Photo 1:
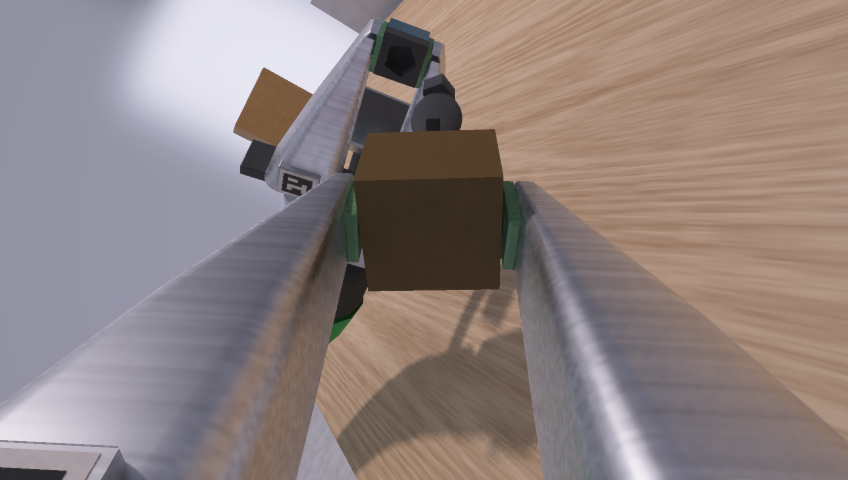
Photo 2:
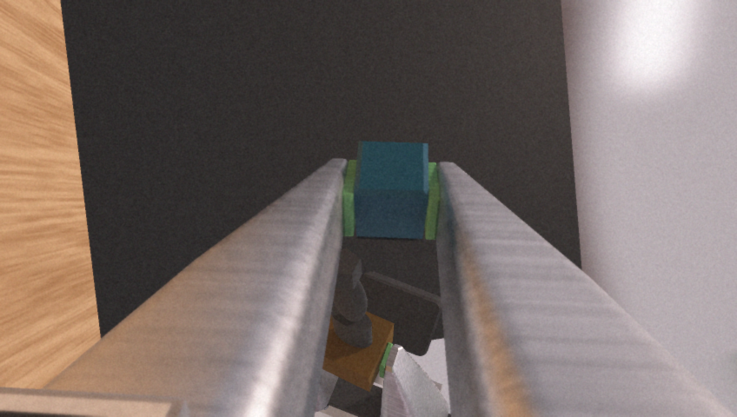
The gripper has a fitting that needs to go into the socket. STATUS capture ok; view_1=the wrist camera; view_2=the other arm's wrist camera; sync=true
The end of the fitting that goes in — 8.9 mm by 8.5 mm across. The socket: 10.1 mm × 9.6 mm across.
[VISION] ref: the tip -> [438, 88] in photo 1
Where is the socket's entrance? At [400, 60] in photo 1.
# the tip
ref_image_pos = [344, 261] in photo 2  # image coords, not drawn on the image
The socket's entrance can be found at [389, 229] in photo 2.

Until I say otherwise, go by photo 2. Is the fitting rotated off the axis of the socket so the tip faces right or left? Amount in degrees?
0°
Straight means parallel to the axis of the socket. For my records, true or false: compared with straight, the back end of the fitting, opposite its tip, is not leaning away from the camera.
True
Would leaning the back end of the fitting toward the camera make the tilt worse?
Yes
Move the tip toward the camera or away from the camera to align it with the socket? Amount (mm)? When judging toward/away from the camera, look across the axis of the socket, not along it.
2 mm toward
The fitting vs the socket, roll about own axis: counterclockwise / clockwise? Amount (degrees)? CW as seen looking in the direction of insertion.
22° counterclockwise
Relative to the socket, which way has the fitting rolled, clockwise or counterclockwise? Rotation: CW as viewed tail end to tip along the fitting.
Counterclockwise
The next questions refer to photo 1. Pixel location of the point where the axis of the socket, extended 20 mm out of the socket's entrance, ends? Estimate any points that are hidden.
[396, 78]
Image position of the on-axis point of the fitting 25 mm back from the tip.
[436, 122]
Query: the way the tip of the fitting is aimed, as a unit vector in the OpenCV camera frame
[0.04, -0.56, 0.83]
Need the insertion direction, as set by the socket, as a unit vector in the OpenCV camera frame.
[0.02, -0.53, 0.85]
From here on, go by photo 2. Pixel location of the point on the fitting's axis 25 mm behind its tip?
[348, 300]
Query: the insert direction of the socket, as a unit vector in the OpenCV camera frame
[-0.02, -0.55, -0.84]
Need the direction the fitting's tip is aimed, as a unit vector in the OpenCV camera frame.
[-0.02, -0.58, -0.81]
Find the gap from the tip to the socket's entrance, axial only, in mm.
20
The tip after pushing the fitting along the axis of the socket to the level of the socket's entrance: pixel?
[338, 223]
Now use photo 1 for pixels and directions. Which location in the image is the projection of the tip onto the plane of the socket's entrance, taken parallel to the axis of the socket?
[438, 70]
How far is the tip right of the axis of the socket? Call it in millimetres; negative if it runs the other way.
12
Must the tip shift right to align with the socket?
No
